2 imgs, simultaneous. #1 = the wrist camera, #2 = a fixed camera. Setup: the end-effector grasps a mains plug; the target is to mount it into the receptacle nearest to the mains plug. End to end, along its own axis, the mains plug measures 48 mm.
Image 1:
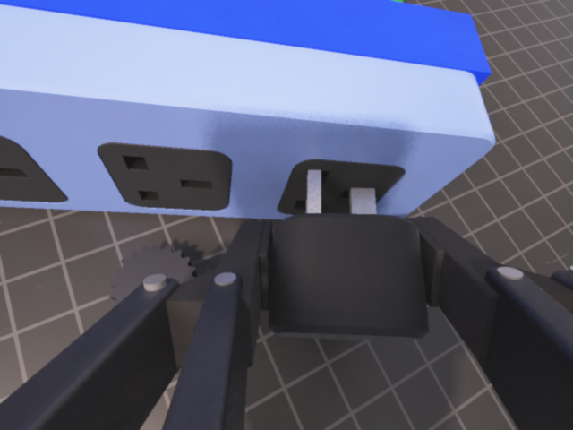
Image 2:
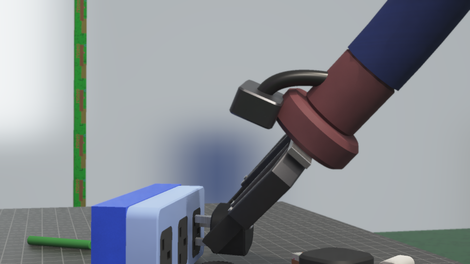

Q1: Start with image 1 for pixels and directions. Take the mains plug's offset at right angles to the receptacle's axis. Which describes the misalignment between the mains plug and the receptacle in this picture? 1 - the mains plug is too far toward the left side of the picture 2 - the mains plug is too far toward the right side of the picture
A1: 2

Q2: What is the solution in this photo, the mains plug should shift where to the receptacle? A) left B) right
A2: A

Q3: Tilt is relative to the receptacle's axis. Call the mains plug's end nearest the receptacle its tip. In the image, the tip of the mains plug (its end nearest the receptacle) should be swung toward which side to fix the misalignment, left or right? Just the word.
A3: left

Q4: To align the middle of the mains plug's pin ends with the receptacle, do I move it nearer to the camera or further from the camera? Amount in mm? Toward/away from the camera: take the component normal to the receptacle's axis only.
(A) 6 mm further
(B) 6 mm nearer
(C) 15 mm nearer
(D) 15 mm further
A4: A

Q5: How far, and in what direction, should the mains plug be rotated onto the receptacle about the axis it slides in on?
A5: 13 degrees clockwise

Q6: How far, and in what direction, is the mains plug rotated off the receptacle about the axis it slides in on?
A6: 13 degrees counterclockwise
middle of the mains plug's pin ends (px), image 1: (340,189)
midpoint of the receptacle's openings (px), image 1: (334,193)
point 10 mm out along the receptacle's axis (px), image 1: (337,219)
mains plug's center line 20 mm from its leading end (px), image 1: (341,244)
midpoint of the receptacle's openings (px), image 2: (196,232)
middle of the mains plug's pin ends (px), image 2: (197,226)
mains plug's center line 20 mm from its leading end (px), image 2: (219,227)
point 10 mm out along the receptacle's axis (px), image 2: (207,232)
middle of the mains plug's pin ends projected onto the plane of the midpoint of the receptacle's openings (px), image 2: (196,226)
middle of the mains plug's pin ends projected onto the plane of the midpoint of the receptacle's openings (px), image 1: (339,186)

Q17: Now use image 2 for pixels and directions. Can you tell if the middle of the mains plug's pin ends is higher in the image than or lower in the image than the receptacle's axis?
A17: higher

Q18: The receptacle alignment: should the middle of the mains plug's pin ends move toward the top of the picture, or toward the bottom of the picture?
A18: down
